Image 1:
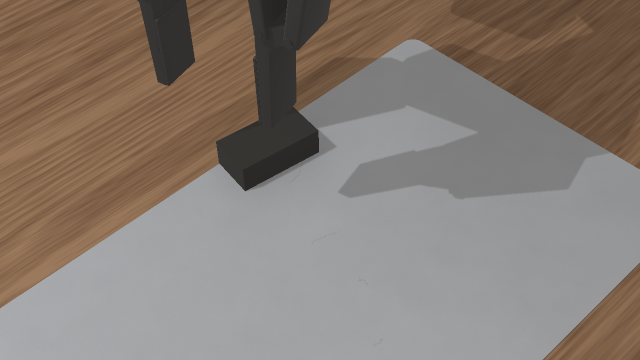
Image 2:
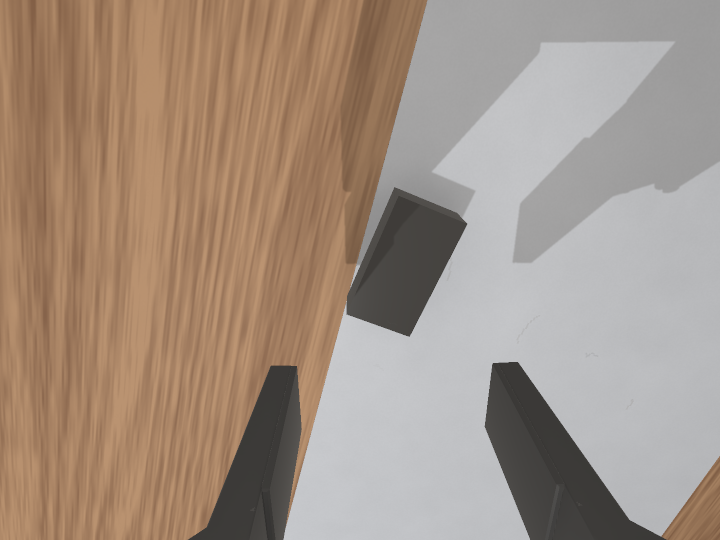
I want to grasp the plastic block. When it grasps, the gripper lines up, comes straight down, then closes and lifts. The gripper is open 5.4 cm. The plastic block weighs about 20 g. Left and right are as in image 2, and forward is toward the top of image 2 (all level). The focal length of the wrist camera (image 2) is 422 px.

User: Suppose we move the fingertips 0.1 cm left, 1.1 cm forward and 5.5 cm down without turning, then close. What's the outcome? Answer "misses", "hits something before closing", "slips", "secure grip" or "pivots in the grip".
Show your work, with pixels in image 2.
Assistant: Open fingertips: (313, 286) and (448, 284)
Their height above the table: 0.6 cm
Way in: clear.
The fingers overlap it by 1.0 cm from their tips.
Width at the pads: 2.8 cm
Once gripped, the pads press on it head-on.
Weight: about 20 g
Center of mass: (402, 263), 1.1 cm horizontally from the middle of where it's gripped
The pads can hold that.
Answer: secure grip
